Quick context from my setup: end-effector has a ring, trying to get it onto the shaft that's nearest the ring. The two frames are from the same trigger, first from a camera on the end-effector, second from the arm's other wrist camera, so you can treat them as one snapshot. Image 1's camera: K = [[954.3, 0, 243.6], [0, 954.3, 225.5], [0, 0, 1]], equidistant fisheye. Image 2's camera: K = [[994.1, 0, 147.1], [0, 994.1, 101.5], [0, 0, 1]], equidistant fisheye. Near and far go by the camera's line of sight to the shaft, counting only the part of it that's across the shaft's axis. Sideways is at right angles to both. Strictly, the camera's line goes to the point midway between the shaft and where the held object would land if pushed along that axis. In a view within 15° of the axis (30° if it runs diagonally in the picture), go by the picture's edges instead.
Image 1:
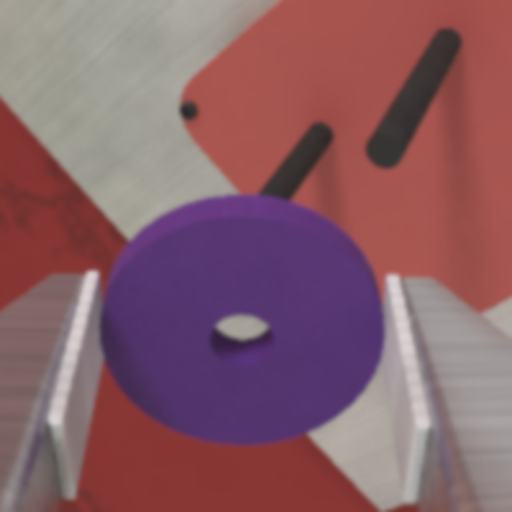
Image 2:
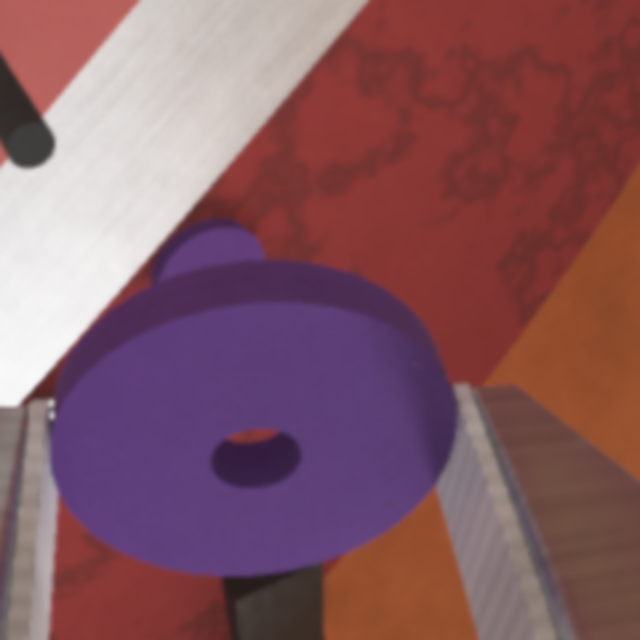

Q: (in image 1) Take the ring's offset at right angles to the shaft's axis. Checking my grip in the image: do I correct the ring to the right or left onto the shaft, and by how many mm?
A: Right, 4.5 mm
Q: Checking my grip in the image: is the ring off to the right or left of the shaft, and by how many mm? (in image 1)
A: Left, 4.5 mm
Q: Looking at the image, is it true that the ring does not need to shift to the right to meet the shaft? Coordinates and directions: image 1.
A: No
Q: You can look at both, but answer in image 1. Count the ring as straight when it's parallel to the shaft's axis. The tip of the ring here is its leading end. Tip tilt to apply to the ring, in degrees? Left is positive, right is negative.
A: -20.9°
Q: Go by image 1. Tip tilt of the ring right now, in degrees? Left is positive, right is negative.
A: +20.9°
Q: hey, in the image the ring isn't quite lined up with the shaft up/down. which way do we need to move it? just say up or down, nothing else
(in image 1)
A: down
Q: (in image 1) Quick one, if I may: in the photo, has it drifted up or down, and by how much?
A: Up, 1.1 mm
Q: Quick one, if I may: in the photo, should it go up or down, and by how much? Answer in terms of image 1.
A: Down, 1.1 mm
